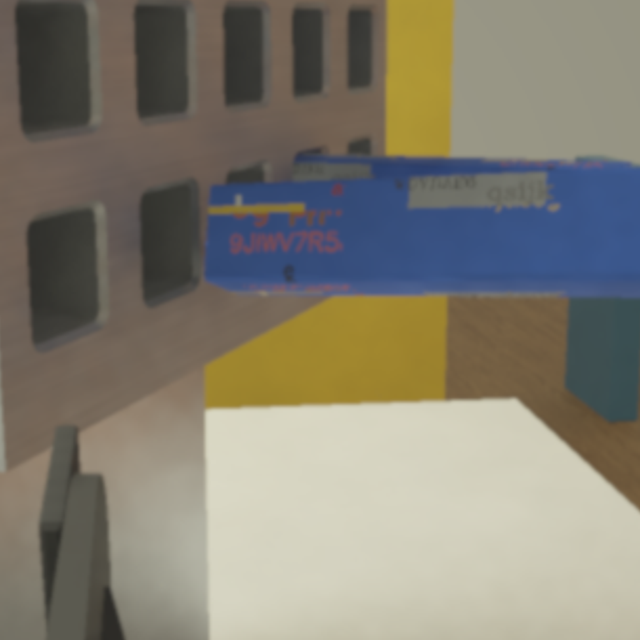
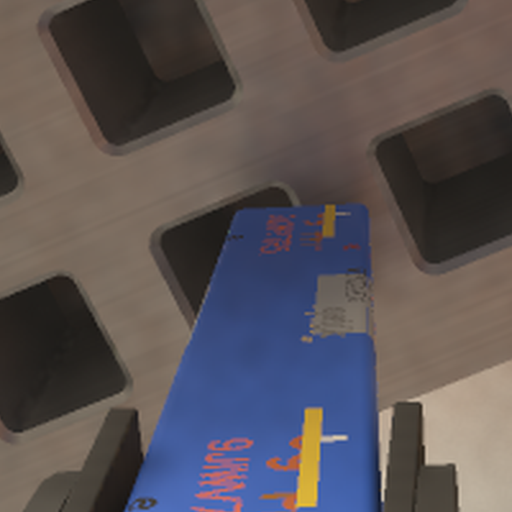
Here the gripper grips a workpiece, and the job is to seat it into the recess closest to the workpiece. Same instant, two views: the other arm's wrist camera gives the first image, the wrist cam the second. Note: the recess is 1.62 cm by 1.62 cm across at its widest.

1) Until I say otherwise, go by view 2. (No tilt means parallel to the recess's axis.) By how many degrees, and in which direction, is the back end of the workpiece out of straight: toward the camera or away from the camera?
6°, toward the camera

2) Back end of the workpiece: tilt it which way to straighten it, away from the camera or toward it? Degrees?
Away from the camera, 6°

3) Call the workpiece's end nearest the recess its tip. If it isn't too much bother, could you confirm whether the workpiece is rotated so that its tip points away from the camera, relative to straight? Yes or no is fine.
Yes

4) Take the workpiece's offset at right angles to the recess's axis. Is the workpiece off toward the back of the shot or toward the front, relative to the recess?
Toward the front

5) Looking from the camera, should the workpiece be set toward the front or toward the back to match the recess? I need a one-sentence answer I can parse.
It should be set toward the back.

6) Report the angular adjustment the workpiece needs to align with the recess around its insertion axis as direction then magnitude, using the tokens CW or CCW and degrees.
CCW 21

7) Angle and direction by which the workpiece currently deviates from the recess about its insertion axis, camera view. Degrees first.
21° clockwise

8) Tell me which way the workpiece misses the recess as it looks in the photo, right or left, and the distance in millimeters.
Right, 6.2 millimeters
